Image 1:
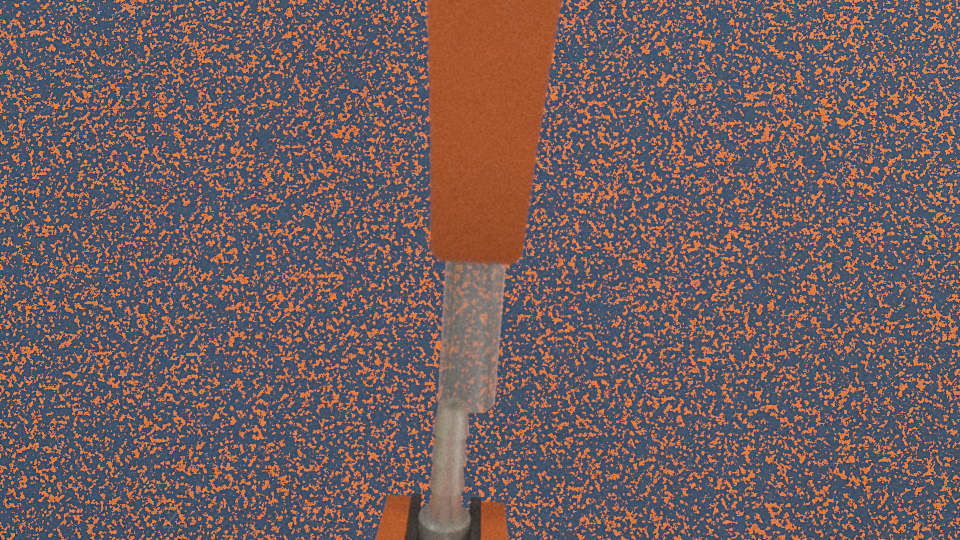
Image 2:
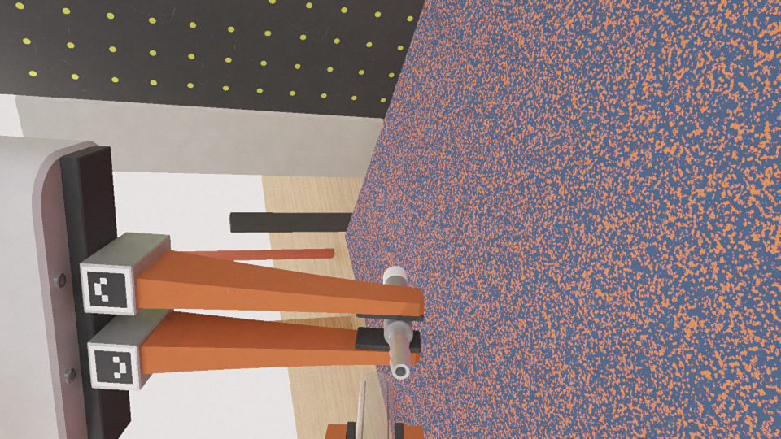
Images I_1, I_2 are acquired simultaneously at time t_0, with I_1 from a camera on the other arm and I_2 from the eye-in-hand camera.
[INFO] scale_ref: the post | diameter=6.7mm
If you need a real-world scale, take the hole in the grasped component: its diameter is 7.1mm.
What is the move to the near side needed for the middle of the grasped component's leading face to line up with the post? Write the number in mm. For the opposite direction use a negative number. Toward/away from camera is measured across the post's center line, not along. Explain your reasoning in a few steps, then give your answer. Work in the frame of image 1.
Image 1: leading end at (466, 401), post at (453, 404)
Image 2: leading end at (376, 385), post at (400, 371)
Let g be the gap along the axis, d the offset away from image 1's camera, and s the offset to the right in image 1
s ≈ 2.3 mm
In image 1 it looks 0.7 mm out along the axis: 0.9 g + 0.45 d = 0.7
In image 2 it looks -7.4 mm across the axis (right is positive): 0.99 d - 0.13 s = -7.4
Solving: g = 4.4 mm, d = -7.2 mm
So: -7.2
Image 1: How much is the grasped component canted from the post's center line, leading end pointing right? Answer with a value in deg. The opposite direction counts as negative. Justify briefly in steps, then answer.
Leading end at (466, 401)
20 mm back along its center line: (473, 290)
If it were straight, that would be at (475, 290)
The difference has a component of 1.2 px left
At about 6.09 px/mm, that's 1.2 / 6.09 = 0.2 mm
Its back end leans asin(0.2 / 20) = 1° that way, so its leading end points right
So: 1
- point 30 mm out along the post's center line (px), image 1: (464, 245)
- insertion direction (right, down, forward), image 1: [-0.08, 0.96, 0.27]
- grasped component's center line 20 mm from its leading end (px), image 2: (375, 426)
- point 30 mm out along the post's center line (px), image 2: (404, 435)
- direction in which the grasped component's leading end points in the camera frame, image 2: [-0.01, -0.28, 0.96]
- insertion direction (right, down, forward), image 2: [-0.01, -0.29, 0.96]
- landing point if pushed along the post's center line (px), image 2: (376, 377)
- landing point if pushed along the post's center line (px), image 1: (464, 424)
